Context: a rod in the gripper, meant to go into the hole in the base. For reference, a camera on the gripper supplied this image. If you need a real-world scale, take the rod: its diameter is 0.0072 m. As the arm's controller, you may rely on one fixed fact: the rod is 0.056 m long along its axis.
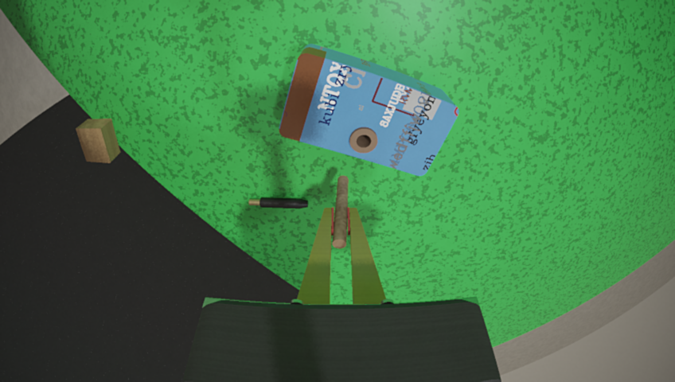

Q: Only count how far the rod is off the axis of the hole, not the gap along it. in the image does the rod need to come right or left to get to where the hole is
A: right

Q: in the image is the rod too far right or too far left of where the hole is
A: too far left

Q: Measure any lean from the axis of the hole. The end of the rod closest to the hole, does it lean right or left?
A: It leans right.

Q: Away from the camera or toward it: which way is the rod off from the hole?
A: away
